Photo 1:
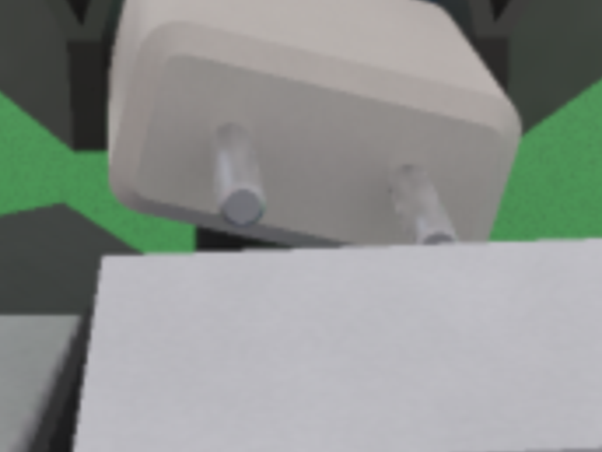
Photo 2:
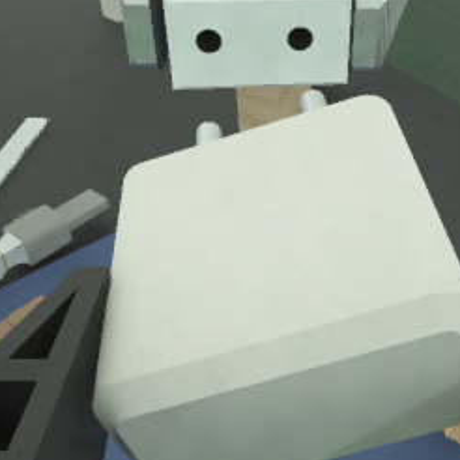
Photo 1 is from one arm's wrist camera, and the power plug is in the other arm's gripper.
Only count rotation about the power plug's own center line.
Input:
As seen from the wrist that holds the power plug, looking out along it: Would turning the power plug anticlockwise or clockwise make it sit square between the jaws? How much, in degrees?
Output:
clockwise, 16°
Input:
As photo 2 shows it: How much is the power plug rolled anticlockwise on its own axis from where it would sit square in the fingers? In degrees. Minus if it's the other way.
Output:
16
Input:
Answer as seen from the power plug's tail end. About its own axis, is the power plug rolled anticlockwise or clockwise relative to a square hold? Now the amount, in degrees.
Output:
anticlockwise, 16°
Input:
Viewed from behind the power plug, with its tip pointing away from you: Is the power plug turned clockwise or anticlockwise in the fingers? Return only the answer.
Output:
anticlockwise
